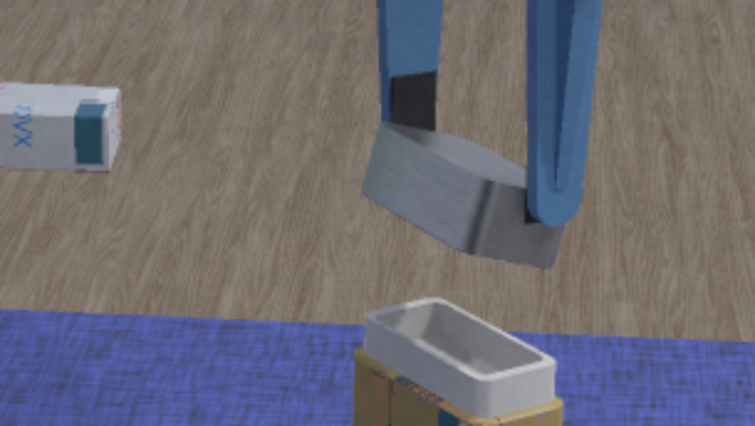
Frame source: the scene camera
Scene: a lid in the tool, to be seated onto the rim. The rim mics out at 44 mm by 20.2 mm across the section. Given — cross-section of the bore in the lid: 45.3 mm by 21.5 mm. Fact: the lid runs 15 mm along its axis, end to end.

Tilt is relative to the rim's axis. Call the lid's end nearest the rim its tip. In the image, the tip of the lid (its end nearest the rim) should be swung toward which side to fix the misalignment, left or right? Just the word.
right
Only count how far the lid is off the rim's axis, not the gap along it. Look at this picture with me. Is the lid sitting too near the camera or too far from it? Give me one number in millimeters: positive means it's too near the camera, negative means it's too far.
-2.7 mm
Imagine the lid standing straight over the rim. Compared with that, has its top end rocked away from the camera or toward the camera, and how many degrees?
Away from the camera, 10 degrees.
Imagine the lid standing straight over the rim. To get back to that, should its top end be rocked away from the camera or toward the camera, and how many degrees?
Toward the camera, 10 degrees.
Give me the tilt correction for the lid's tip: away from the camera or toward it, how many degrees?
Away from the camera, 10°
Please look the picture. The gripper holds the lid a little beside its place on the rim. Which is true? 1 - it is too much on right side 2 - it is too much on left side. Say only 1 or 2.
2
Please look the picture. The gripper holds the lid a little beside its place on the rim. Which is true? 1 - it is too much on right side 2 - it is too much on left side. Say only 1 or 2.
2
